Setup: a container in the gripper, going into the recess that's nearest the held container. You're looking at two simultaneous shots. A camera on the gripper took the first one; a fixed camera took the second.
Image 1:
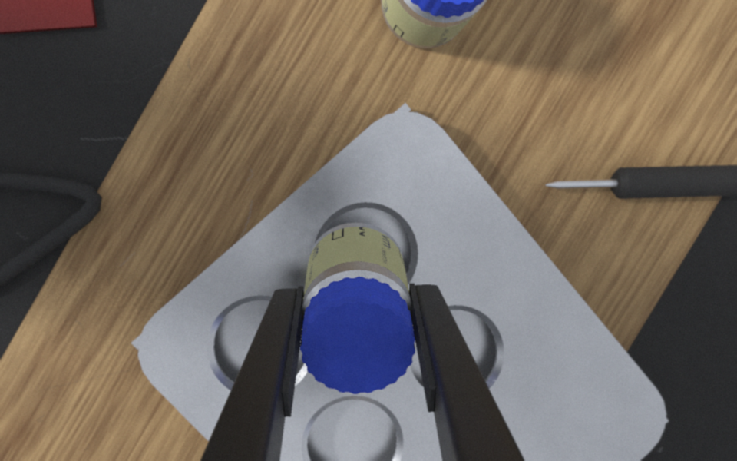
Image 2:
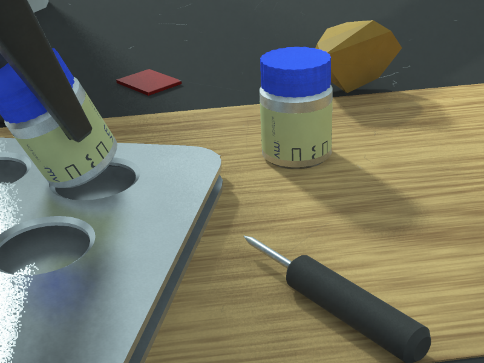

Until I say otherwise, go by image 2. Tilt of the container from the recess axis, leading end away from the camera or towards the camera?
away
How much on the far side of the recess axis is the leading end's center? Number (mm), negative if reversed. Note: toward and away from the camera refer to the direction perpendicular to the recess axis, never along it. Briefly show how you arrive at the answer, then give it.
Leading end at [84, 163], recess at [95, 177]
Gap along the axis ≈ 5.2 mm
Pushed straight in, it lands at [86, 175]
Its miss has a component of 3.3 px away from the camera
Scale that way ≈ 1.12 px/mm
Offset = 3.3 / 1.12 = 2.9 mm
Answer: 2.9
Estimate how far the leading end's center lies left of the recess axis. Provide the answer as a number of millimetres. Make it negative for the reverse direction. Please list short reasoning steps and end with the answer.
Leading end at [84, 163], recess at [95, 177]
Gap along the axis ≈ 5.2 mm
Pushed straight in, it lands at [86, 175]
Its miss has a component of 8.0 px left
Scale that way ≈ 2.54 px/mm
Offset = 8.0 / 2.54 = 3.1 mm
Answer: 3.1
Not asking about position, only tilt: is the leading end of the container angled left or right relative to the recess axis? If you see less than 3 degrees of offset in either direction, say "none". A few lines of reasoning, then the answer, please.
Leading end at [84, 163]
20 mm back along its center line: [58, 125]
If it were straight, that would be at [76, 117]
The difference has a component of 19.1 px left
At about 2.66 px/mm, that's 19.1 / 2.66 = 7.2 mm
Its rear end leans asin(7.2 / 20) = 21° that way, so its leading end points right
Answer: right
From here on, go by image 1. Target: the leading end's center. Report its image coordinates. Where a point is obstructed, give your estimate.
[355, 262]
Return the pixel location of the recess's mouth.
[366, 255]
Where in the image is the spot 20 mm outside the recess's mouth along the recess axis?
[371, 263]
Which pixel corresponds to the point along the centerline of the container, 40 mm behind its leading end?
[357, 336]
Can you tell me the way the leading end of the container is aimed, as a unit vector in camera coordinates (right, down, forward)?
[-0.03, -0.45, 0.89]
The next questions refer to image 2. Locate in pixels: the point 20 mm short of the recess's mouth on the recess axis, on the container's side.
[87, 131]
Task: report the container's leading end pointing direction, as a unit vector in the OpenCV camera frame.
[0.37, 0.72, 0.59]
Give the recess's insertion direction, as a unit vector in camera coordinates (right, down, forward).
[0.05, 0.88, 0.47]
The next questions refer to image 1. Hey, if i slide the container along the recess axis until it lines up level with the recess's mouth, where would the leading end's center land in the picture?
[354, 260]
